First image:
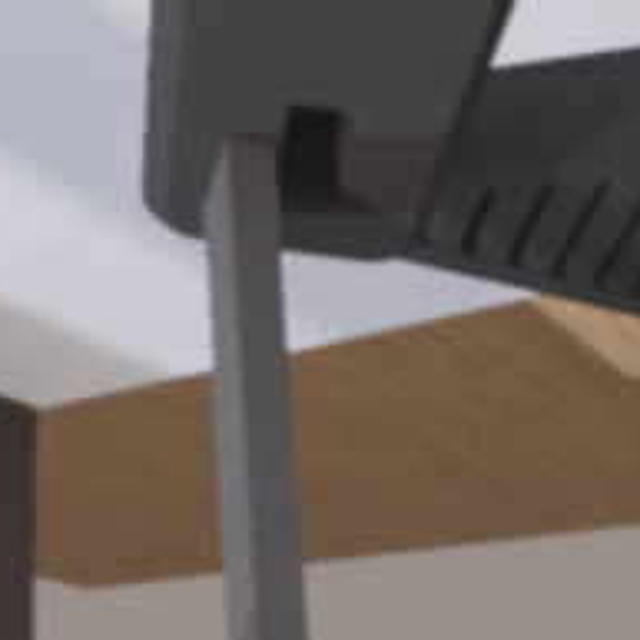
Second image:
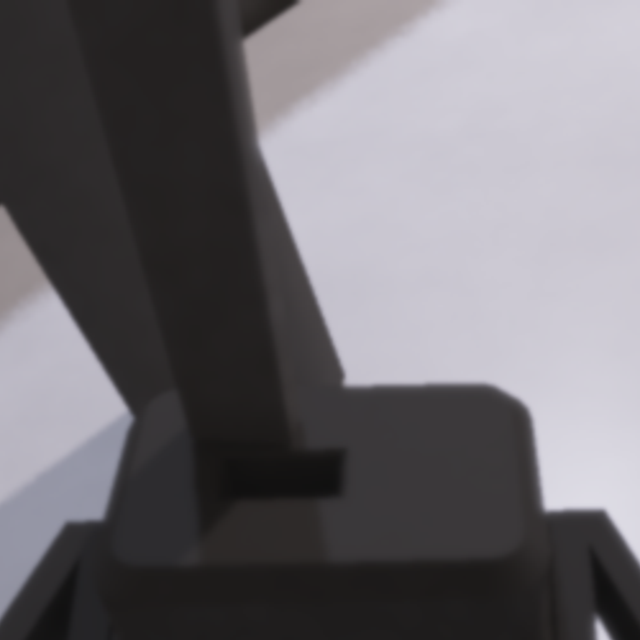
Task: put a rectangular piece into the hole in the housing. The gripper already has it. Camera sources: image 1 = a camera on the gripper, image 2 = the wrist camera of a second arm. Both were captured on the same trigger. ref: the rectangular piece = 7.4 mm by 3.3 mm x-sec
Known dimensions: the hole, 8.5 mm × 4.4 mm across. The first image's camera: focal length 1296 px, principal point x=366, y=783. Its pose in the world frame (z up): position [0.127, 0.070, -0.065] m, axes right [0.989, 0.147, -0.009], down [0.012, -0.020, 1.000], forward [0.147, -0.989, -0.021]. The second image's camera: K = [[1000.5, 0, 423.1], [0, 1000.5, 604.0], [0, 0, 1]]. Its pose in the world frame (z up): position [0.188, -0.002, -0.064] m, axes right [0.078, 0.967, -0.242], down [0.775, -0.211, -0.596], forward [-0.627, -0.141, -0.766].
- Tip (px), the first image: x=237, y=178
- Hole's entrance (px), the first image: x=314, y=157
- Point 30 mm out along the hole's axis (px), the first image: x=310, y=555
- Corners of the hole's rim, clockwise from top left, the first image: x=292, y=107, x=357, y=117, x=333, y=202, x=274, y=193
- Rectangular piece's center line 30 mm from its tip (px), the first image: x=262, y=572
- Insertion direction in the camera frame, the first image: [0.00, -0.97, 0.25]
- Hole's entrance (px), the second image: x=280, y=474
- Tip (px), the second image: x=245, y=424
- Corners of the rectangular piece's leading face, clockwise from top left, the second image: x=201, y=405, x=300, y=411, x=292, y=444, x=190, y=437
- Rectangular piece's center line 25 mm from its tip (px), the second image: x=170, y=77
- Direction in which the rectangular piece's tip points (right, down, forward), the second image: [0.01, 0.58, 0.81]
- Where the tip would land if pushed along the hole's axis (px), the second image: x=246, y=428
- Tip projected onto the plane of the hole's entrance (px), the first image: x=237, y=175
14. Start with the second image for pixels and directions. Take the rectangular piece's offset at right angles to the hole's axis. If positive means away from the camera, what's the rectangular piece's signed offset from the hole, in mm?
+5.5 mm
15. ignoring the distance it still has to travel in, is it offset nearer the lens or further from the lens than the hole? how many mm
further from the lens, 5.5 mm
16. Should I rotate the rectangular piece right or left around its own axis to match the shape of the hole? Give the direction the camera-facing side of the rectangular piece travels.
Right
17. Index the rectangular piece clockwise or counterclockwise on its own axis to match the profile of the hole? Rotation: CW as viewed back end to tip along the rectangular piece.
Counterclockwise
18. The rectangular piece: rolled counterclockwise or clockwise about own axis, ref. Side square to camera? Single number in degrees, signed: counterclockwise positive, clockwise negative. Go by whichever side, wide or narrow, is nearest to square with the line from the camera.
-20.3
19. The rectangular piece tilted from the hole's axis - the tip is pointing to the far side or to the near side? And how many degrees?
Far side, 4.4 degrees
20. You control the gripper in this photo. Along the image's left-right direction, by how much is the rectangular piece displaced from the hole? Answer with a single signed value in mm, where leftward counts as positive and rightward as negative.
+1.8 mm
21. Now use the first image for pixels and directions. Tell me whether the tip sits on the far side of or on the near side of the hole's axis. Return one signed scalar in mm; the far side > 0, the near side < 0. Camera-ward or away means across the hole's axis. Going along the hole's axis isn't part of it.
+2.2
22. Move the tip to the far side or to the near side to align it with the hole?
Near side
